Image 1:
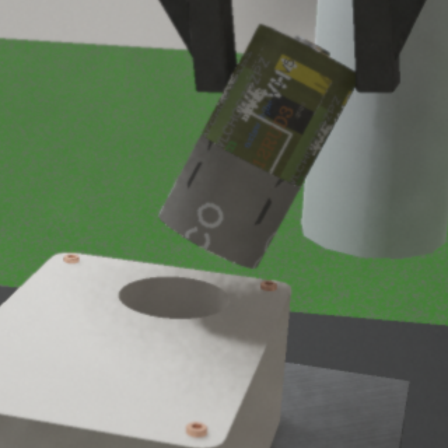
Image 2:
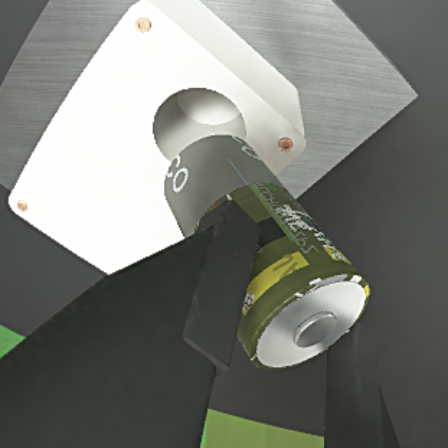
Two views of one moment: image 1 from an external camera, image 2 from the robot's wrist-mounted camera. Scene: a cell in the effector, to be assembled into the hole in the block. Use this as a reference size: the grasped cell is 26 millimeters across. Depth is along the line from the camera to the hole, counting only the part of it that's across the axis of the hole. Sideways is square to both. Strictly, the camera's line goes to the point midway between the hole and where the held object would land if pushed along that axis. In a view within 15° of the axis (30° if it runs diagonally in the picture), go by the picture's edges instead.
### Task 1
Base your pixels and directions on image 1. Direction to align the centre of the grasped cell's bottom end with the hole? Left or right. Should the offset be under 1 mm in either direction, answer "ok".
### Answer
left

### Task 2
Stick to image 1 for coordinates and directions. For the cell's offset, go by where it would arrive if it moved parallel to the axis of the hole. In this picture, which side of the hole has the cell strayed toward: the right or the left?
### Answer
It has strayed toward the right.

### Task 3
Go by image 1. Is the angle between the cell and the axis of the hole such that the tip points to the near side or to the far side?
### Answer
near side

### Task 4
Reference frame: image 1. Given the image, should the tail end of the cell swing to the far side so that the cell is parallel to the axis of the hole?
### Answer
no

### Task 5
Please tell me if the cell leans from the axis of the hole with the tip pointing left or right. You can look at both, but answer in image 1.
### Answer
left

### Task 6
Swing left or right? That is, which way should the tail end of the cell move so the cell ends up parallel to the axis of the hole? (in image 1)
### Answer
left

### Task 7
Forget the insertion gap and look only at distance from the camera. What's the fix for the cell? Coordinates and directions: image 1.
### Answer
Move it away from the camera.

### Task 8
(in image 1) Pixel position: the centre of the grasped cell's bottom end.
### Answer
(207, 242)

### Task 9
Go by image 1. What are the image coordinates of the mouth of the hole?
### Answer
(173, 296)

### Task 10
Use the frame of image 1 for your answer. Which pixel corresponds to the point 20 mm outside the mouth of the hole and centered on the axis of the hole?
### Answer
(177, 217)

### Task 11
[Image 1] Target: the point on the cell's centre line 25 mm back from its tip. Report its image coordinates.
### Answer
(258, 147)

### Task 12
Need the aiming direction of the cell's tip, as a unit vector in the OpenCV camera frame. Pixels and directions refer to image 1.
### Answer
[-0.46, 0.87, 0.16]

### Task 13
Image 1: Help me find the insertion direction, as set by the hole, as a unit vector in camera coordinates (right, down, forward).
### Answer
[-0.04, 0.94, 0.33]

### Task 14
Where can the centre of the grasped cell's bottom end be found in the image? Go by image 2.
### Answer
(211, 178)

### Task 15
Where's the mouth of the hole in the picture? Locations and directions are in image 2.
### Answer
(198, 132)

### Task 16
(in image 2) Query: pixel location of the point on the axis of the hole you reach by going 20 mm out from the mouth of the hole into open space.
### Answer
(187, 170)

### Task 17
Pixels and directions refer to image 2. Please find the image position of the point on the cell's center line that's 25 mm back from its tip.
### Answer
(253, 241)

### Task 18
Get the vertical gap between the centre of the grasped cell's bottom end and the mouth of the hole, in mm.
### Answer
15.1 mm

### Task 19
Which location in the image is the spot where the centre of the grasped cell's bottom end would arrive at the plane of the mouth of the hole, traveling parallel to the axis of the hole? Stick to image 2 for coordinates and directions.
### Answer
(217, 149)

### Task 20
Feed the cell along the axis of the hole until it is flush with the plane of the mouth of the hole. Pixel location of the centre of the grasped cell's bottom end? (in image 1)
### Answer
(203, 302)
